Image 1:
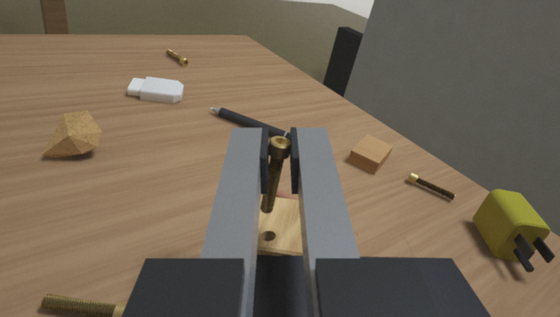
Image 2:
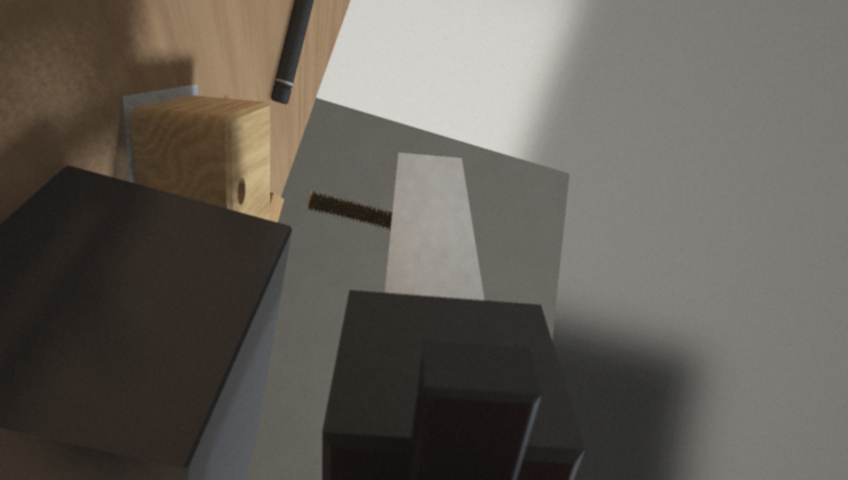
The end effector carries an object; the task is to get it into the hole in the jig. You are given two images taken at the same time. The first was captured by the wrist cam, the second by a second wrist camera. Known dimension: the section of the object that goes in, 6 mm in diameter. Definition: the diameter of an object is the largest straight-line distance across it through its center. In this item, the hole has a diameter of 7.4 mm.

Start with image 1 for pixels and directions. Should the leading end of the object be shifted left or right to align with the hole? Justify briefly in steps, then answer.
Tip at x=266, y=209, hole at x=268, y=235
Gap along the axis ≈ 18.7 mm
Pushed straight in, it lands at x=267, y=239
Its miss has a component of 1.4 px left
Scale that way ≈ 2.05 px/mm
Offset = 1.4 / 2.05 = 0.7 mm
Answer: right

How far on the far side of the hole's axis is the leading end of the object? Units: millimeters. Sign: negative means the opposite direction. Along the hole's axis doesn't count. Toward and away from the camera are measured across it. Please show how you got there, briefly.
Image 1: tip at x=266, y=209, hole at x=268, y=235
Image 2: tip at x=309, y=199, hole at x=241, y=191
Let g be the gap along the axis, d the offset away from image 1's camera, and s the offset to the right in image 1
s ≈ -0.7 mm
In image 1 it looks 11.7 mm out along the axis: 0.73 g + 0.69 d = 11.7
In image 2 it looks 17.2 mm out along the axis: 0.96 g + 0.24 d + 0.14 s = 17.2
Solving: g = 18.7 mm, d = -2.9 mm
Answer: -2.9

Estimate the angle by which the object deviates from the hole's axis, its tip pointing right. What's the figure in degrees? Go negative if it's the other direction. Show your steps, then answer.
Tip at x=266, y=209
30 mm back along its center line: x=278, y=154
If it were straight, that would be at x=264, y=153
The difference has a component of 13.4 px right
At about 2.42 px/mm, that's 13.4 / 2.42 = 5.5 mm
Its tail end leans asin(5.5 / 30) = 11° that way, so its tip points left
Answer: -11
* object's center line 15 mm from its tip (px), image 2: x=364, y=214
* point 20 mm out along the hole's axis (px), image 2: x=316, y=197
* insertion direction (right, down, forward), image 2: [-1.00, -0.08, -0.04]
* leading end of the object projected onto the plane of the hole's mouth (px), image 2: x=238, y=194
